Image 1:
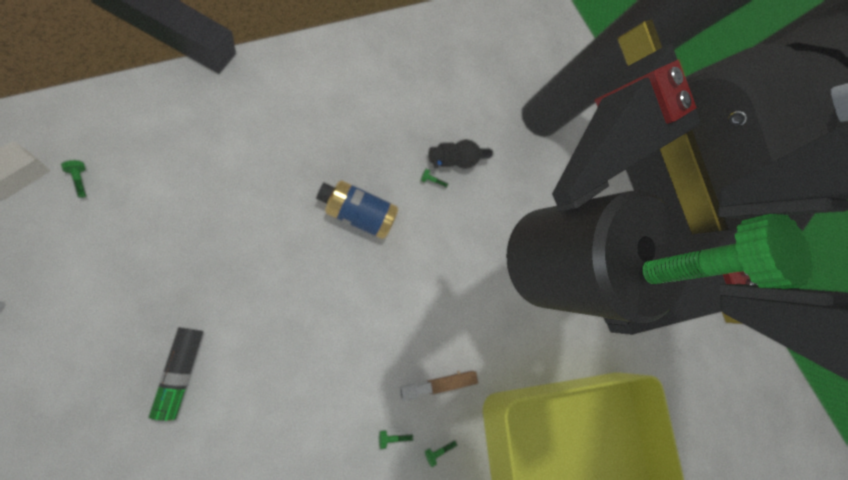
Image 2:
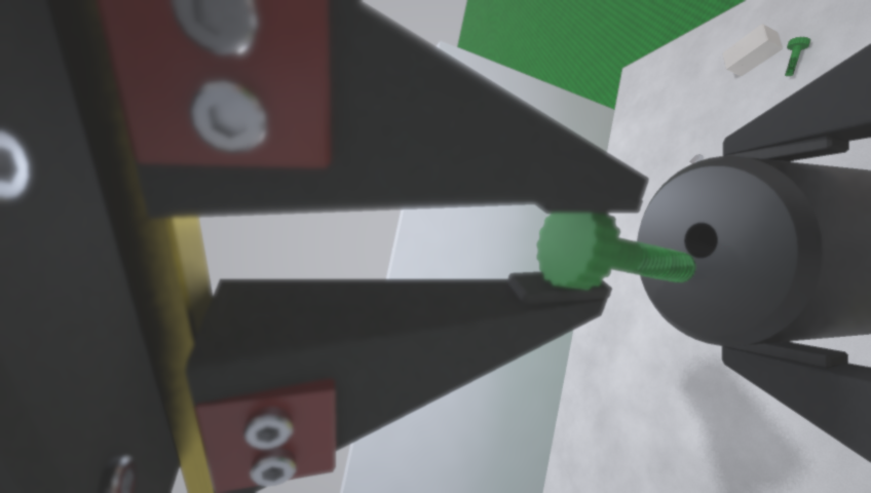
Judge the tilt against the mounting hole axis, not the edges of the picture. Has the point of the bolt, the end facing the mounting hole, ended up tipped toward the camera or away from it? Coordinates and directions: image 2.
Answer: Away from it
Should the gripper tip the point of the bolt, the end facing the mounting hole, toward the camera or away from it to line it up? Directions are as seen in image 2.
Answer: Toward the camera
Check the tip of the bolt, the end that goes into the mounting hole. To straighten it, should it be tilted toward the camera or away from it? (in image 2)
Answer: Toward the camera
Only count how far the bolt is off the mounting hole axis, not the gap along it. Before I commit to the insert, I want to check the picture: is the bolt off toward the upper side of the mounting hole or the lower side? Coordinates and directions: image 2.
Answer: It's off toward the lower side in the picture.
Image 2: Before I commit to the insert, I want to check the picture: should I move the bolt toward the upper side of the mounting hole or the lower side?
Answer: Move it toward the upper side in the picture.
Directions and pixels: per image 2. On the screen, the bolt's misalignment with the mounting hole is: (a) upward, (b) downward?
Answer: (b) downward
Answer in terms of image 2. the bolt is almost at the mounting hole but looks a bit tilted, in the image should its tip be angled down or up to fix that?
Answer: its tip should be angled up.
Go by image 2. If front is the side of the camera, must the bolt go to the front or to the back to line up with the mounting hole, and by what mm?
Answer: To the front, 3 mm.
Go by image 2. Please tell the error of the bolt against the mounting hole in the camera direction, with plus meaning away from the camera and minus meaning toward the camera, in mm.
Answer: +3 mm
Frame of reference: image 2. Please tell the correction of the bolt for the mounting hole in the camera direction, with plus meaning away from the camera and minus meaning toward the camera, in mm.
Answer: -3 mm
